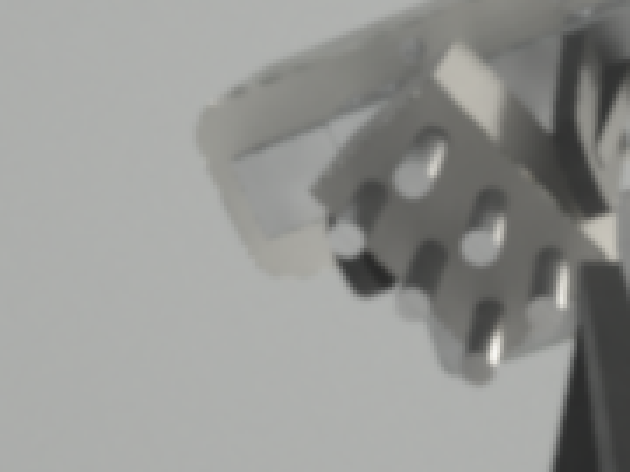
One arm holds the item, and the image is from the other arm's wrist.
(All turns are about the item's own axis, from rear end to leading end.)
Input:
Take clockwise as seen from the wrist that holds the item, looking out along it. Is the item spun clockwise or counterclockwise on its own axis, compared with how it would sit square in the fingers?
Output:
Clockwise

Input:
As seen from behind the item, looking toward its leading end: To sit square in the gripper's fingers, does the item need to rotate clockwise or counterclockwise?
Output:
Counterclockwise
